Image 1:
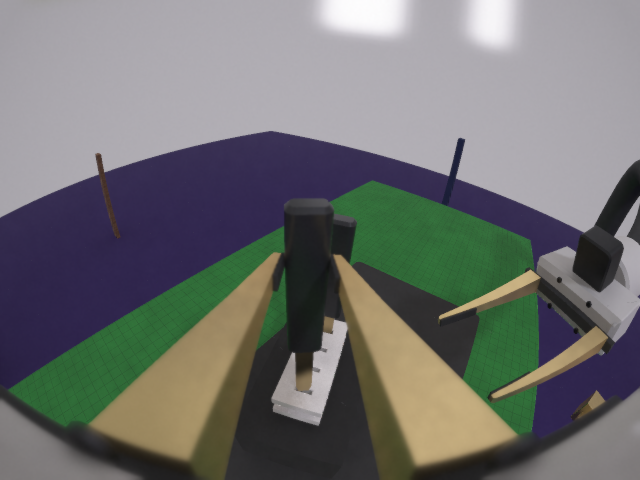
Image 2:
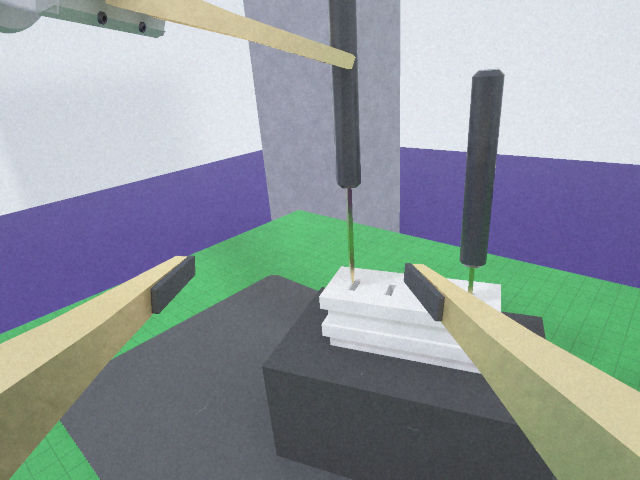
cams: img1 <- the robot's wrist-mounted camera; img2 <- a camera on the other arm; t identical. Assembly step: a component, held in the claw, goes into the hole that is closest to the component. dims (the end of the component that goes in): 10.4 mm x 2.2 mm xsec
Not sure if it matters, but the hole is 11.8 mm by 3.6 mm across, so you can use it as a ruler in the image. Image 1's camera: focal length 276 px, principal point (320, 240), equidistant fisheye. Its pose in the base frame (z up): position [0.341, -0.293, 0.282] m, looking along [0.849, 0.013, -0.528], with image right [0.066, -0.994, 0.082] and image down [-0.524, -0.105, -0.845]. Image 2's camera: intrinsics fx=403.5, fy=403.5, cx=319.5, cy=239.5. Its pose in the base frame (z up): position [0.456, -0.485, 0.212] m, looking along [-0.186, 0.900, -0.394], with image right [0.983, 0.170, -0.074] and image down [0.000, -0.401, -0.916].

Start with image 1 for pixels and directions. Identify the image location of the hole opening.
(304, 390)
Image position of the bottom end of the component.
(303, 390)
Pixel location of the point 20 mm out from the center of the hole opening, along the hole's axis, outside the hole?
(305, 376)
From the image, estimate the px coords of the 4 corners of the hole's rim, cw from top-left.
(296, 385), (312, 390), (311, 394), (295, 389)
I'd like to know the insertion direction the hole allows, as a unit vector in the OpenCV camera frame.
[-0.08, 0.85, 0.53]
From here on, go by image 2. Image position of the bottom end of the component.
(352, 280)
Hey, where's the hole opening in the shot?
(354, 284)
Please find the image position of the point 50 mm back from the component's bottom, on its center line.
(348, 192)
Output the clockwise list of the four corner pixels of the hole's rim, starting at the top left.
(354, 279), (360, 279), (354, 290), (348, 289)
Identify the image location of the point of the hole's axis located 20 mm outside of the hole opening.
(353, 251)
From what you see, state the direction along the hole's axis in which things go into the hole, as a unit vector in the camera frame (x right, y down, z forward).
[0.07, 0.92, 0.39]
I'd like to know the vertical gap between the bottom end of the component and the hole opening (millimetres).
3 mm
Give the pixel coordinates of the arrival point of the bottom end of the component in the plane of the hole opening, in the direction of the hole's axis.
(352, 284)
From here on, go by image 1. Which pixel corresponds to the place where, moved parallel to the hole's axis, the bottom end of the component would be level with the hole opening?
(303, 391)
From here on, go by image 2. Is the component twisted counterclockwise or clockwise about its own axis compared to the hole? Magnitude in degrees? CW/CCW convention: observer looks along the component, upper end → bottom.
counterclockwise, 23°
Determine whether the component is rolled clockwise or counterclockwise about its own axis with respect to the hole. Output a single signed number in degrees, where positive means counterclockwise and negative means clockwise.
+23
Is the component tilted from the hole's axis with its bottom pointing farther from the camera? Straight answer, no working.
no
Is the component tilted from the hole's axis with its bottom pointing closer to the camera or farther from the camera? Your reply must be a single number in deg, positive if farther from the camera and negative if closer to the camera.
-2
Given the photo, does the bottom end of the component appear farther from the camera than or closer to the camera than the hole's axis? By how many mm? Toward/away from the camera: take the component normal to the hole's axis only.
0 mm
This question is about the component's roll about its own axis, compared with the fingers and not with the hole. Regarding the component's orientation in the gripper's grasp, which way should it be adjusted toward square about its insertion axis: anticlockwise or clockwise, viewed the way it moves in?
Clockwise
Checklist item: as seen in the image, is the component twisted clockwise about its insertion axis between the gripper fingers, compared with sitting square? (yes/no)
No
